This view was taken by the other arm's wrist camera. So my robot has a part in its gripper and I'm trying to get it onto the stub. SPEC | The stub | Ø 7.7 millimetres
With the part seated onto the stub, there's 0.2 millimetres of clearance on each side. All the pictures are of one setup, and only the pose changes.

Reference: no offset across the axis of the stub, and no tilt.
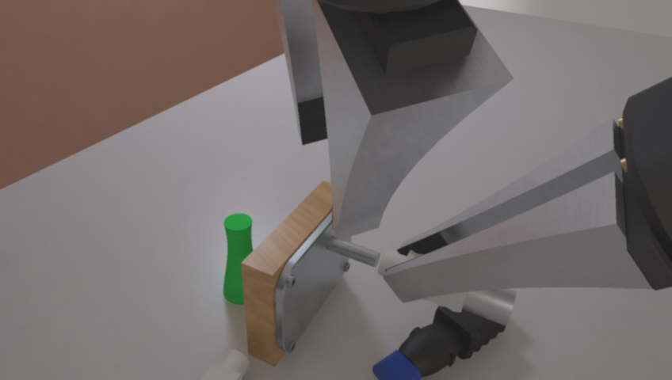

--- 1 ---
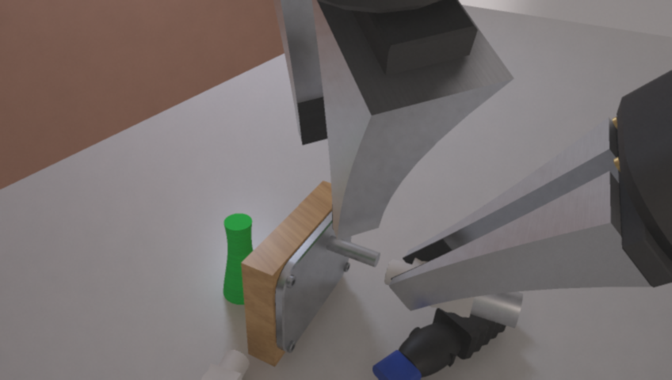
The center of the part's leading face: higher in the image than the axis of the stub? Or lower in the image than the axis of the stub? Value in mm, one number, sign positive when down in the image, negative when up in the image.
3

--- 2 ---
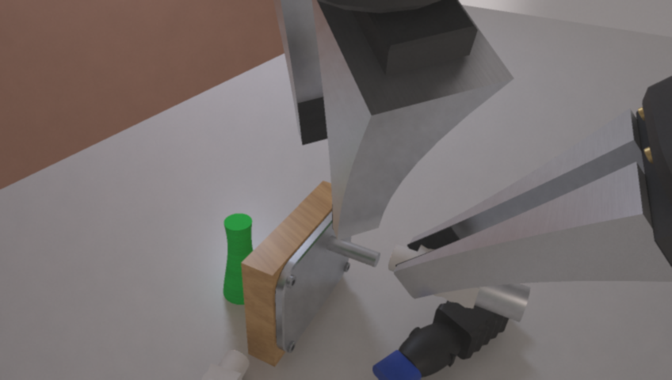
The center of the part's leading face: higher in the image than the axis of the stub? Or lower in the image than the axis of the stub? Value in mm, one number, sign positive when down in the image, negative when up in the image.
-4
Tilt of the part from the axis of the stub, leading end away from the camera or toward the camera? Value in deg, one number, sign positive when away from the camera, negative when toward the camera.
0.0

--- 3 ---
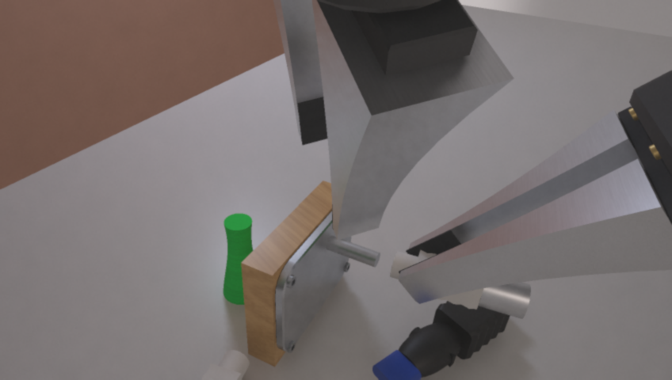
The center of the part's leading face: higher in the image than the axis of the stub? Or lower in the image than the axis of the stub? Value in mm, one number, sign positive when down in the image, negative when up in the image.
-1
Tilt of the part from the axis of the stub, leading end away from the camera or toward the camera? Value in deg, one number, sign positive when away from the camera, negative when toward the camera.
-5.6

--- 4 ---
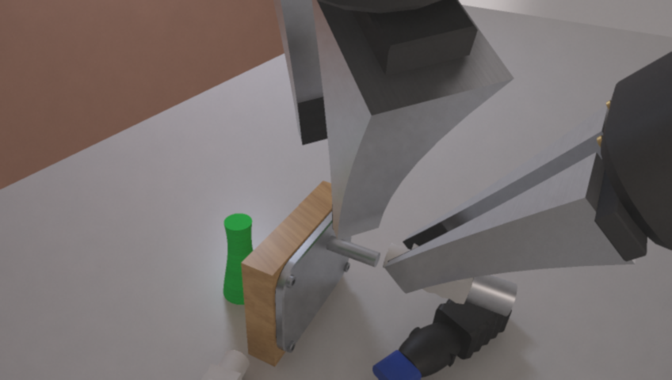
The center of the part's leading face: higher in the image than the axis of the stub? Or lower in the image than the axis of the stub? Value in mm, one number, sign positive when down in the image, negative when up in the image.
-4
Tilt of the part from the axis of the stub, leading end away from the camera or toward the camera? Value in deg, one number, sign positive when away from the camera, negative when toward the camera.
-7.5

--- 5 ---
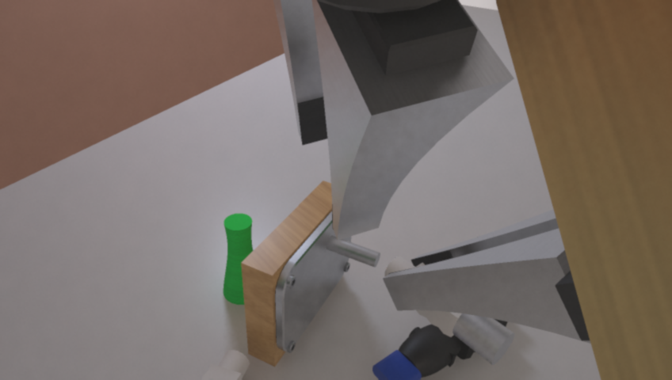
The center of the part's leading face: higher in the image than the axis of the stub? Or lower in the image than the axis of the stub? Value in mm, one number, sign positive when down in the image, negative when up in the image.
1
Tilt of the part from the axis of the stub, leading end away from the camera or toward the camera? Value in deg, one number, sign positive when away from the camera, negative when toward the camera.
16.0

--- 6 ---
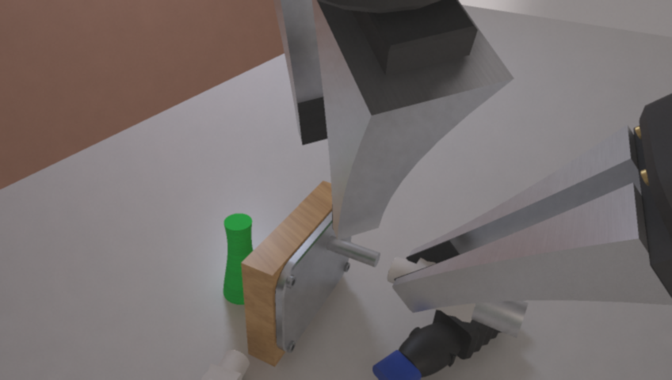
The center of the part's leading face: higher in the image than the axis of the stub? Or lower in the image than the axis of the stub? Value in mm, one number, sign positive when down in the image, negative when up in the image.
2
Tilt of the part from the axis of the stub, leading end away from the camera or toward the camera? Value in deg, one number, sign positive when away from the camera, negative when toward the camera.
4.3

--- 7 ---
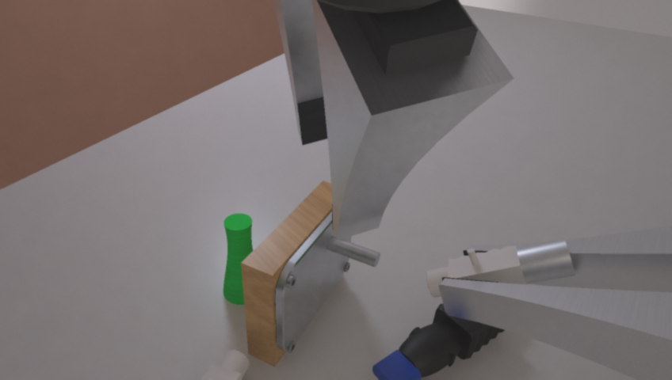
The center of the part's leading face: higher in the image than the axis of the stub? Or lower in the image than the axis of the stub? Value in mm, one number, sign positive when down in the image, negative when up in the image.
2
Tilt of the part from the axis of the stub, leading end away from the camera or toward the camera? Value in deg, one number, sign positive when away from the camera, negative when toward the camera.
10.5
